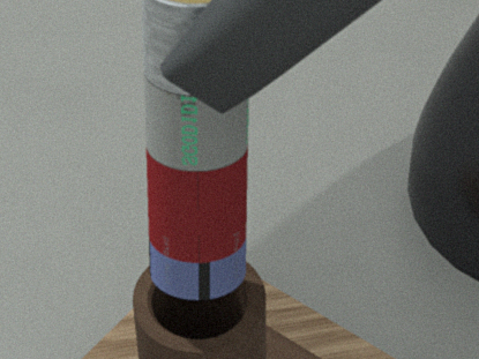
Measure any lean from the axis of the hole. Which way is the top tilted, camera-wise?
Away from the camera.
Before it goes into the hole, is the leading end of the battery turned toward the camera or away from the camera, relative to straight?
toward
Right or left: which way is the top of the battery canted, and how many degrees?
Right, 2 degrees
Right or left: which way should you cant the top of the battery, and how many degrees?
Left, 2 degrees
